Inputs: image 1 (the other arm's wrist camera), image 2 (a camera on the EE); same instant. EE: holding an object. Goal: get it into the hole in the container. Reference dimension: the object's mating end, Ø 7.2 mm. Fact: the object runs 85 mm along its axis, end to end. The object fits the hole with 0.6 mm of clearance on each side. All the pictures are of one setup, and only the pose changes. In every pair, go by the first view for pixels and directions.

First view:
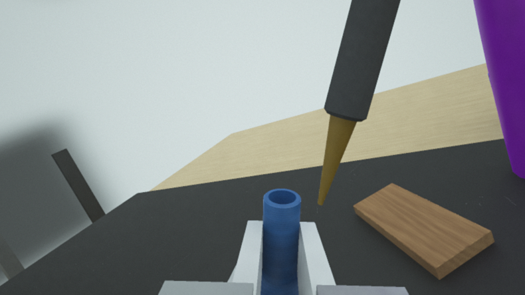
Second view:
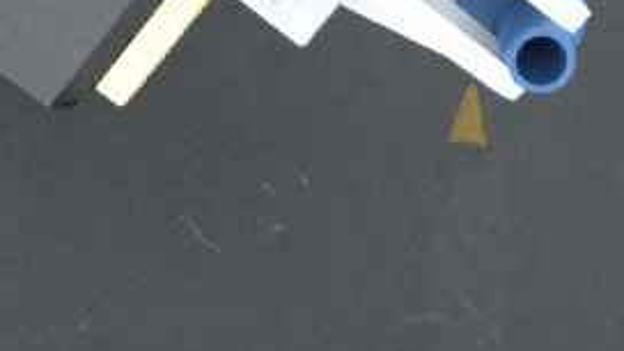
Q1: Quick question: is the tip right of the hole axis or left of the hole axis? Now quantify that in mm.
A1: Right, 10.9 mm
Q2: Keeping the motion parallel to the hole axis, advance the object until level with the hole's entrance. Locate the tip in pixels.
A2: (319, 209)

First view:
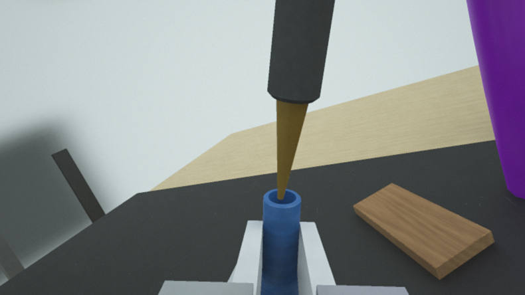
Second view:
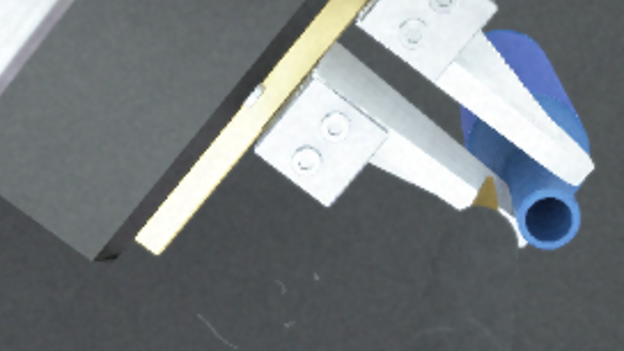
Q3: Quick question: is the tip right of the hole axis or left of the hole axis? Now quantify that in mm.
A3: Left, 0.5 mm
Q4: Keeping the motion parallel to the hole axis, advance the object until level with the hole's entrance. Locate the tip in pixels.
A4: (279, 227)
